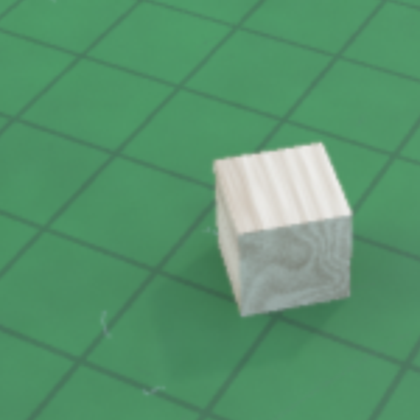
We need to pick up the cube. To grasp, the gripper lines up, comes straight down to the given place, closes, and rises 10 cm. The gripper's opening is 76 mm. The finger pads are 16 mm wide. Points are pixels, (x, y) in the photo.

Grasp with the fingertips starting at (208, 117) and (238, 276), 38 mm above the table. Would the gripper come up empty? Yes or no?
Yes
